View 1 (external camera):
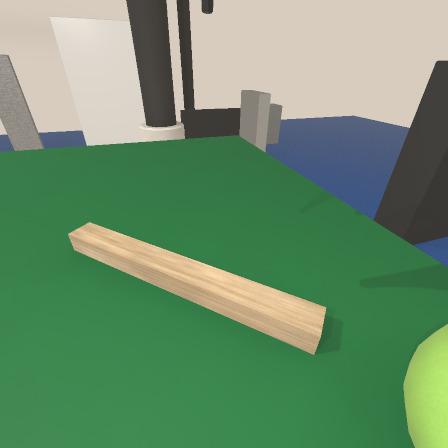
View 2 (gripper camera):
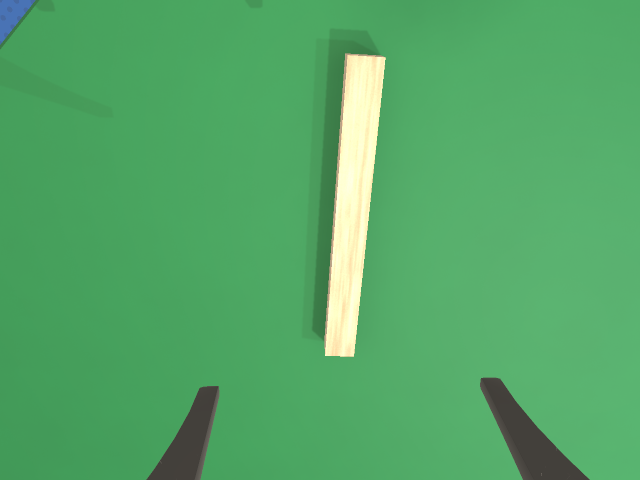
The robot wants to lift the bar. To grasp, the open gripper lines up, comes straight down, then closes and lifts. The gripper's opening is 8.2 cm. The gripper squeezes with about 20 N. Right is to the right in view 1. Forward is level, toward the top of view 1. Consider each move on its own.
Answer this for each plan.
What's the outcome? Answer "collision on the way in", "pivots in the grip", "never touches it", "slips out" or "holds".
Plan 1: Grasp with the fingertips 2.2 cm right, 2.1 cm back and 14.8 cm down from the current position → collision on the way in
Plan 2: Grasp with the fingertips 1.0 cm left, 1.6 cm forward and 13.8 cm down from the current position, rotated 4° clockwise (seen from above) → holds
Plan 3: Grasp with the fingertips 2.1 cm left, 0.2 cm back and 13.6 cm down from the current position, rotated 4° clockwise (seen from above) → holds
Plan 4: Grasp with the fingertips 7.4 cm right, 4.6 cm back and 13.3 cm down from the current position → holds
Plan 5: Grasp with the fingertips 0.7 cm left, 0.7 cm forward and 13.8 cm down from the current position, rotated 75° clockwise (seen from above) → collision on the way in
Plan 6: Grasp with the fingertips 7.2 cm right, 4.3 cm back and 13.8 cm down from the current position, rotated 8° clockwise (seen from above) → holds
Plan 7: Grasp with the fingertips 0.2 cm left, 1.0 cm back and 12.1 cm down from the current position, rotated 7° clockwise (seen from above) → never touches it
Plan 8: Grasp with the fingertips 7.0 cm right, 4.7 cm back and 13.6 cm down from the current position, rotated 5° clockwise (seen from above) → holds
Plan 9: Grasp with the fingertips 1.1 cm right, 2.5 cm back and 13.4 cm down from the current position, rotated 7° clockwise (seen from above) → holds
